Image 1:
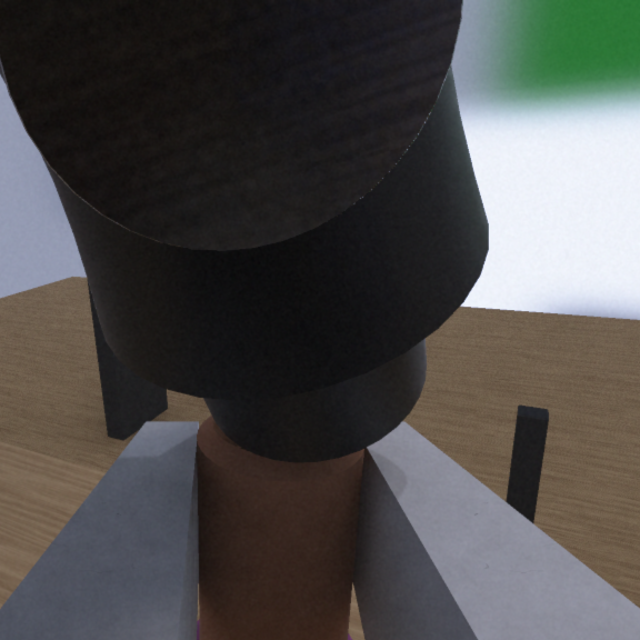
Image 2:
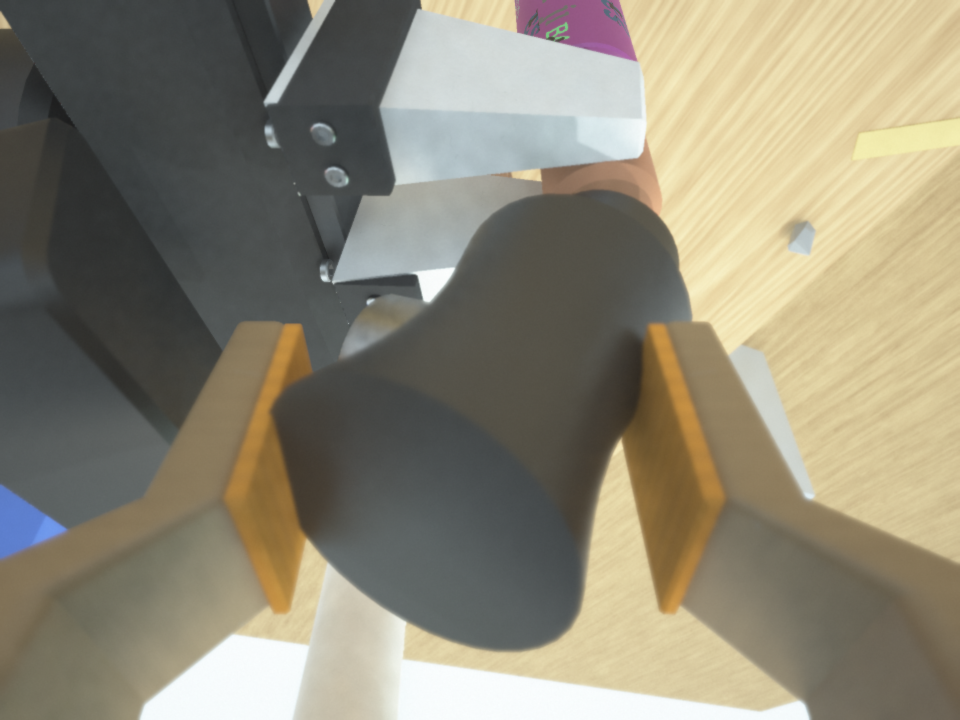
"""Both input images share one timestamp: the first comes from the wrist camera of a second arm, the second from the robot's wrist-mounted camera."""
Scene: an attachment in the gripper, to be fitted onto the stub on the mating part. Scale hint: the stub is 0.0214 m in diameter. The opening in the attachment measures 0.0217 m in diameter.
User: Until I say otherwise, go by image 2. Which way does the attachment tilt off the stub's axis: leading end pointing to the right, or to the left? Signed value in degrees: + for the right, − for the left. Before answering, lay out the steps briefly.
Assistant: Leading end at [603, 261]
50 mm back along its center line: [478, 431]
If it were straight, that would be at [649, 528]
The difference has a component of 142.7 px to the left
At about 7.87 px/mm, that's 142.7 / 7.87 = 18.1 mm
Its back end leans asin(18.1 / 50) = 21° that way, so its leading end points to the right
=> 21
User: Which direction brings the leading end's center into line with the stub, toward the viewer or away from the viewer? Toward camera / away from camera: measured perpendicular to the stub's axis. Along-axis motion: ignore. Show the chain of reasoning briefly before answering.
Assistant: Image 2: leading end at [603, 261], stub at [604, 218]
Image 1: leading end at [310, 368], stub at [279, 421]
Let g be the gap along the axis, d the offset away from image 2's camera, and s the offset to the right in image 2
s ≈ -1.4 mm
In image 2 it looks 7.4 mm out along the axis: 0.66 g + 0.75 d + 0.01 s = 7.4
In image 1 it looks 3.5 mm across the axis (right is positive): 0.95 d - 0.3 s = 3.5
Solving: g = 7.5 mm, d = 3.2 mm
=> Toward
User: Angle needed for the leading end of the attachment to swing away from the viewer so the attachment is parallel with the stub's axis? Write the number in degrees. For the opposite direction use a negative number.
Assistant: -23
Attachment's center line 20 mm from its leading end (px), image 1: [273, 236]
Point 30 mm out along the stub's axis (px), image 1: [288, 178]
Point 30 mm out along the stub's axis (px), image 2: [627, 347]
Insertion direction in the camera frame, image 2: [0.00, -0.78, 0.62]
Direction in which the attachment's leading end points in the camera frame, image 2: [0.45, -0.52, 0.73]
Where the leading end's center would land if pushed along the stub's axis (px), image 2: [598, 232]
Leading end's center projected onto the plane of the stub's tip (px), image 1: [307, 424]
